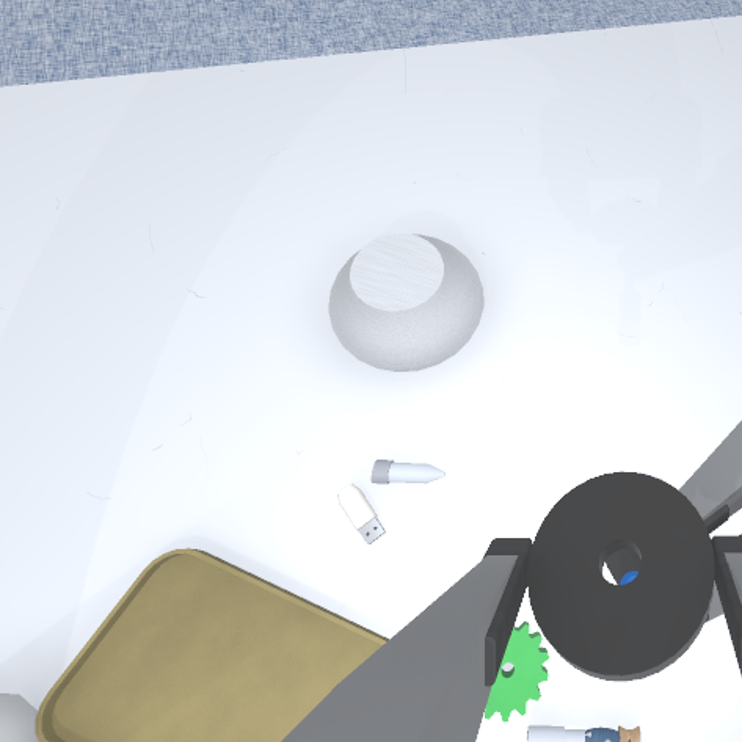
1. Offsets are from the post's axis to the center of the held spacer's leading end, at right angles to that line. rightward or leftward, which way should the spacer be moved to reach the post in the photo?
rightward

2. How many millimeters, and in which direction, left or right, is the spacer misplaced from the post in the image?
2.6 mm, left

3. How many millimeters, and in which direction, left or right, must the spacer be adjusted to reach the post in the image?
2.6 mm, right

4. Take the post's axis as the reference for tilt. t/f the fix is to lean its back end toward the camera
false

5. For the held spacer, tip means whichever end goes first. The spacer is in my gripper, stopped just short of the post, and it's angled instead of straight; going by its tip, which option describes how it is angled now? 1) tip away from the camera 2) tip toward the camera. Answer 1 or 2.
1

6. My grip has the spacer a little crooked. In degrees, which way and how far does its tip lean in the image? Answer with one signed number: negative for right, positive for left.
-4.7°

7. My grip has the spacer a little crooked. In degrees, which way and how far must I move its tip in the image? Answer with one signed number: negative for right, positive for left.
4.7°

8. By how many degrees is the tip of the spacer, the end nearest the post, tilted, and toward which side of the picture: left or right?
4.7° to the right
